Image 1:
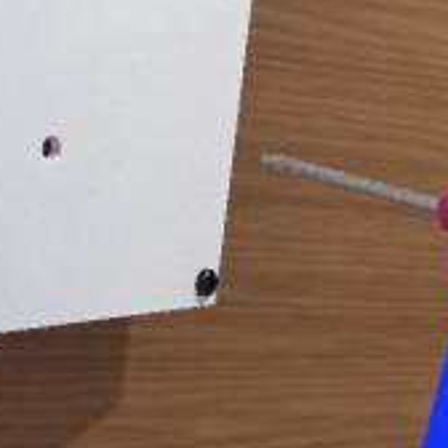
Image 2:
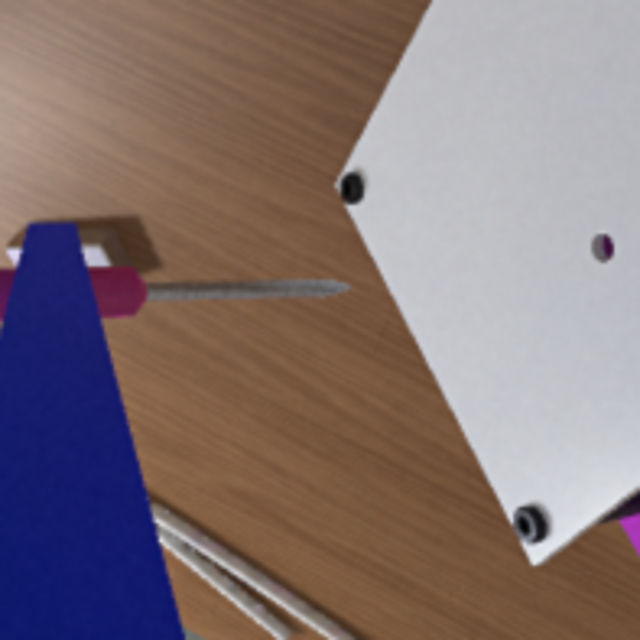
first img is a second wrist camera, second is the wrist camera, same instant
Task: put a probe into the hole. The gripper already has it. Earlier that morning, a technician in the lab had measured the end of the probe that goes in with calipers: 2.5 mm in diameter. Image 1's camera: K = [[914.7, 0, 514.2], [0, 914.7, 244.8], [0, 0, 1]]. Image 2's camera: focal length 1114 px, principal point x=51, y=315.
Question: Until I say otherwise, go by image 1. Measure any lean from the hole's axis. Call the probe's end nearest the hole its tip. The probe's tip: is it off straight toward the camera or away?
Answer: Toward, by 3°.

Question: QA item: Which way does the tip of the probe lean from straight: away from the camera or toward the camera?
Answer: The tip leans 3° toward the camera.

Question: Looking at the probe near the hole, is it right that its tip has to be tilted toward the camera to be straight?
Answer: No

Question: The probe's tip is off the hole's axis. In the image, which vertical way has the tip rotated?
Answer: Up

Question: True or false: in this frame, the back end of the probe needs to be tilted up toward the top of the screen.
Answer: True

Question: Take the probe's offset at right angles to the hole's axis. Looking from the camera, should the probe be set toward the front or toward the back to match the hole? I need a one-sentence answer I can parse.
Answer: It should be set toward the front.

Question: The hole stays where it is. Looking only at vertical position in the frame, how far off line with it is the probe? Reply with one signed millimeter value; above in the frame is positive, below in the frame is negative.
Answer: +3 mm

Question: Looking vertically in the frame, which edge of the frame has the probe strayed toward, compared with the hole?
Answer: The top edge

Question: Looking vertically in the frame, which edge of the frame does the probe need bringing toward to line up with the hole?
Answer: The bottom edge
